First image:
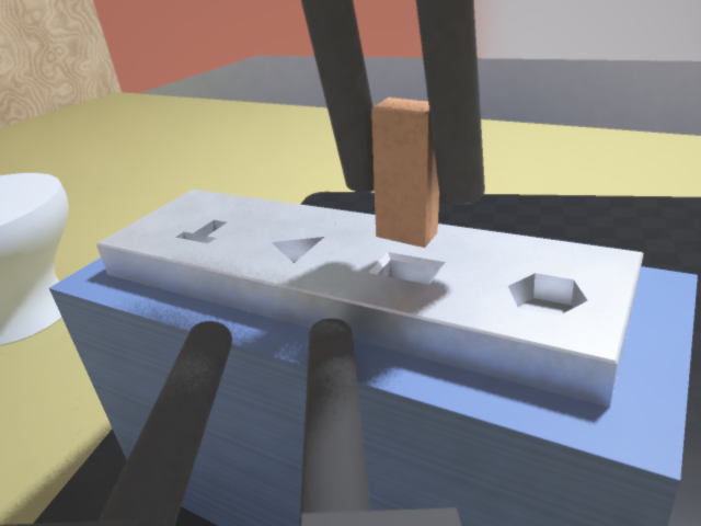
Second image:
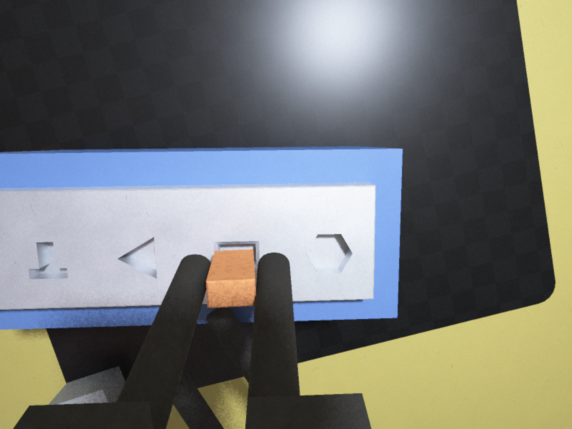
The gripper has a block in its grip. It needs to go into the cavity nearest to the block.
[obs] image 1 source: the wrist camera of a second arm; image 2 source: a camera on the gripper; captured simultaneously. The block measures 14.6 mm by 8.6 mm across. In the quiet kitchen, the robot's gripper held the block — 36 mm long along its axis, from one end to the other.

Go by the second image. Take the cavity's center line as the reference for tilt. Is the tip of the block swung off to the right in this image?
No.
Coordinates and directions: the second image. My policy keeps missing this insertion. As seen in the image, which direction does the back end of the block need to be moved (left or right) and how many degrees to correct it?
Left, 4 degrees
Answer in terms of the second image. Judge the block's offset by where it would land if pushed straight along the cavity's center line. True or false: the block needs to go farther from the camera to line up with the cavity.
True
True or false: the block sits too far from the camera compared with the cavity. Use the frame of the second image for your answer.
False
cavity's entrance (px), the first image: (407, 267)
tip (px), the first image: (406, 236)
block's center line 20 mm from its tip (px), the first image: (406, 168)
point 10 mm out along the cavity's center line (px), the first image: (405, 236)
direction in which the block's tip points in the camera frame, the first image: [0.05, 0.84, 0.53]
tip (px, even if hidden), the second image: (234, 260)
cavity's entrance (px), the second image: (236, 256)
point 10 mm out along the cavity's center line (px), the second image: (234, 263)
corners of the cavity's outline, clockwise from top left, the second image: (217, 245), (255, 244), (256, 266), (218, 267)
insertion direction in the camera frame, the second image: [-0.04, -0.16, 0.99]
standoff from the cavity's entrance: 9.4 mm
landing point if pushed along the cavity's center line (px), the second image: (236, 253)
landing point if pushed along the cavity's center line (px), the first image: (408, 265)
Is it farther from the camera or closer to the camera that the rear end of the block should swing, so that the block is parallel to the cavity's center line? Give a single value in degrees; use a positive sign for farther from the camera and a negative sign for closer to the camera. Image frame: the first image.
2
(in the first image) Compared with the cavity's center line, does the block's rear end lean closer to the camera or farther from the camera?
closer
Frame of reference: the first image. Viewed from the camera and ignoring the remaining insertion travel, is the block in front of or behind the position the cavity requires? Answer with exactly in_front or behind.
behind
